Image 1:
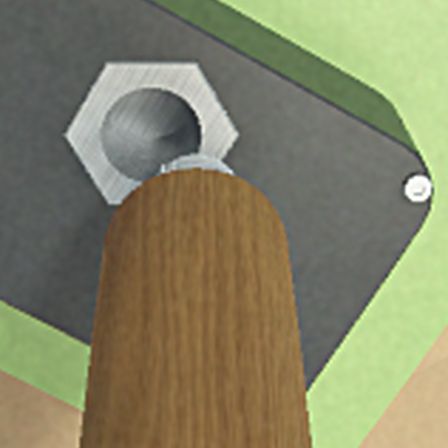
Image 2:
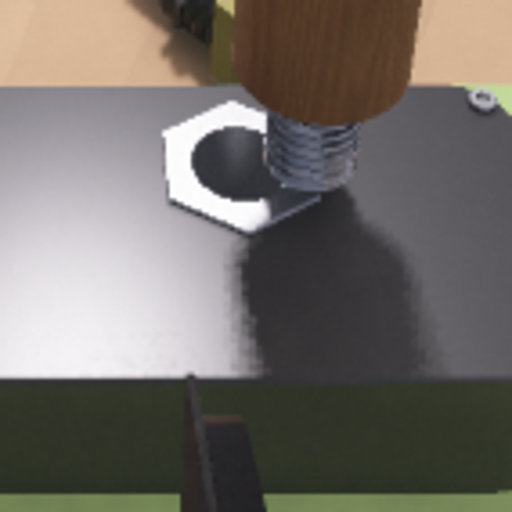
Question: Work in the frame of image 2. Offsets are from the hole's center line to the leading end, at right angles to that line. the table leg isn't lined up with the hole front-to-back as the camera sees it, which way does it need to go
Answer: back, away from the camera
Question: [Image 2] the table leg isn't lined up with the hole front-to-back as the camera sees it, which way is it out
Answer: forward, toward the camera
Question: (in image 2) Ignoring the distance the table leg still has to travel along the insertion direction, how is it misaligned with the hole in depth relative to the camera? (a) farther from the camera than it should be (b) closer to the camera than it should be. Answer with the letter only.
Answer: b
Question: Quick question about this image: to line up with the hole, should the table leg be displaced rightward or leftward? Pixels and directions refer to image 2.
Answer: It should be displaced leftward.
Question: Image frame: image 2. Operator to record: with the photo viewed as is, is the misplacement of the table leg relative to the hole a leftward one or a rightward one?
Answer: Rightward
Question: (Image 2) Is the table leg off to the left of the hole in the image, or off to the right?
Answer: It's off to the right.
